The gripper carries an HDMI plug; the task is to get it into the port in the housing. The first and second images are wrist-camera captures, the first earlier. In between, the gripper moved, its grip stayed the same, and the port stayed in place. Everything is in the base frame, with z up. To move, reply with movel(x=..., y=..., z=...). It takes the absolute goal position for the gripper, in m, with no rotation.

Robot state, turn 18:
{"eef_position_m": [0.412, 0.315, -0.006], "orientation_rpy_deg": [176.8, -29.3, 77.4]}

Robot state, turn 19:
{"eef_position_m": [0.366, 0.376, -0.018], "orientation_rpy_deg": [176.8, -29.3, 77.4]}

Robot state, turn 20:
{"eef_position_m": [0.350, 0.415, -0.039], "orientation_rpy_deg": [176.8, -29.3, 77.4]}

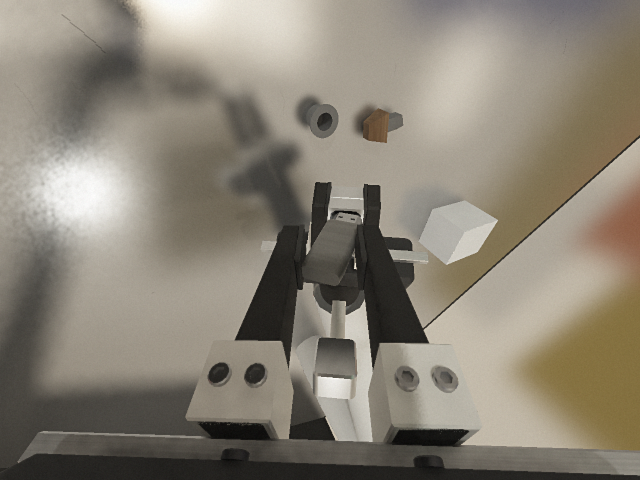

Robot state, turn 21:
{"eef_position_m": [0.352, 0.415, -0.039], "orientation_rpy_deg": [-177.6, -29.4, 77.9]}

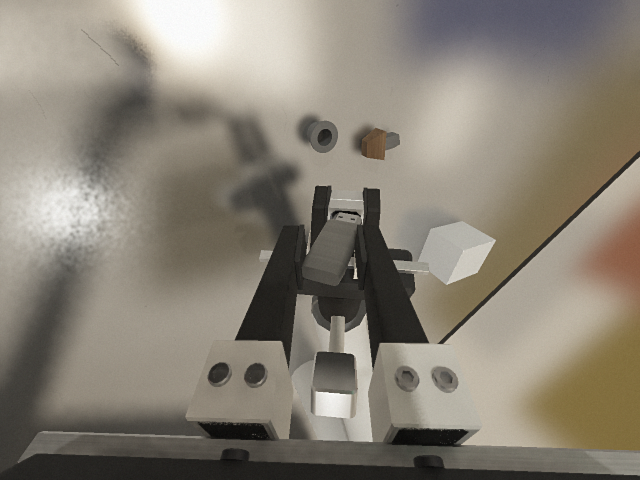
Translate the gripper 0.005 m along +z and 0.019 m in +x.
movel(x=0.371, y=0.415, z=-0.034)
